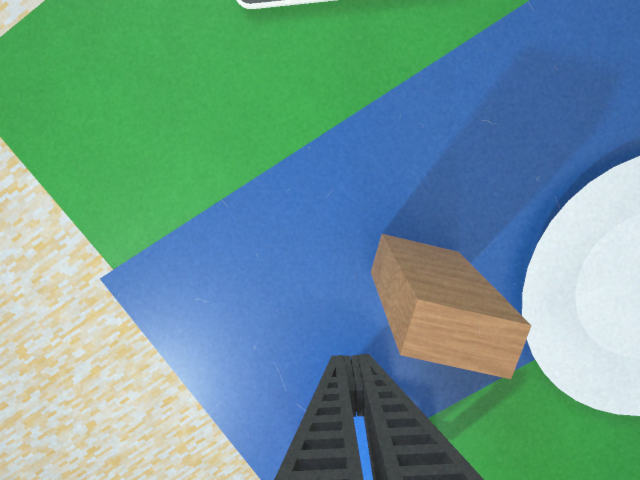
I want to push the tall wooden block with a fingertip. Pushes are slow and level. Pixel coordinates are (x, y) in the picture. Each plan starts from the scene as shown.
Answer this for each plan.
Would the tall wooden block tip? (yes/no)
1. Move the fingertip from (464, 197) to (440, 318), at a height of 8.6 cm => yes
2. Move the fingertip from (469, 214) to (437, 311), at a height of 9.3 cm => yes
